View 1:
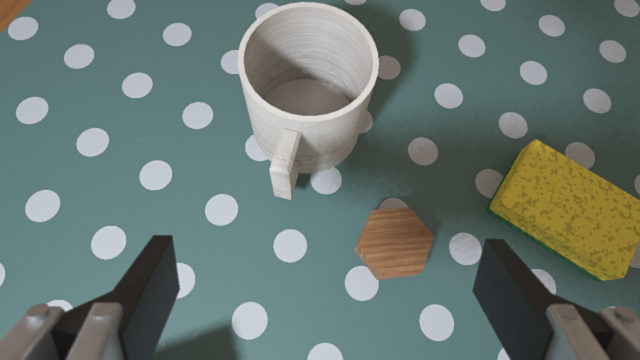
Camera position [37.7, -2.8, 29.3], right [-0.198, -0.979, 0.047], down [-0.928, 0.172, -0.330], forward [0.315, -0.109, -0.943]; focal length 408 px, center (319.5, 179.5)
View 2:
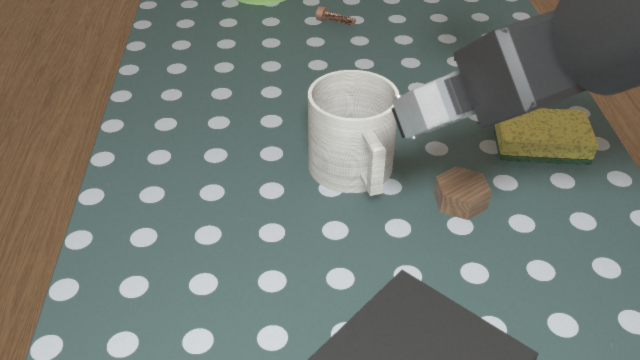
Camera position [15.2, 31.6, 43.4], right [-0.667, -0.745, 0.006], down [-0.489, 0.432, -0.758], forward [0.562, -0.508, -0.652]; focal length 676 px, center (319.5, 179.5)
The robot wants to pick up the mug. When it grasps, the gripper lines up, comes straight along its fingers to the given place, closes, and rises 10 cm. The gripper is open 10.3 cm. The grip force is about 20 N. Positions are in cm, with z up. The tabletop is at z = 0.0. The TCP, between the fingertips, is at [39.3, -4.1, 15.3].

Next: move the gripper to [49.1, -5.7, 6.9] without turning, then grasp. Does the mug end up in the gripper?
Yes.
